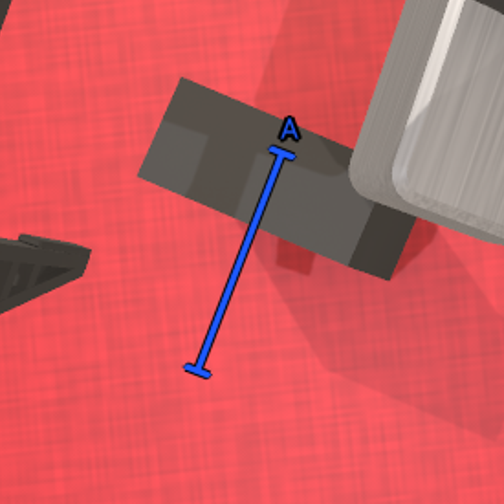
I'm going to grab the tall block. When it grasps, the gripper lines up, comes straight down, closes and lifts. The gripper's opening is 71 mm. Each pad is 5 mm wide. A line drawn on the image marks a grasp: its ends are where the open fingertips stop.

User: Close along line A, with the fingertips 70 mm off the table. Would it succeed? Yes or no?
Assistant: No
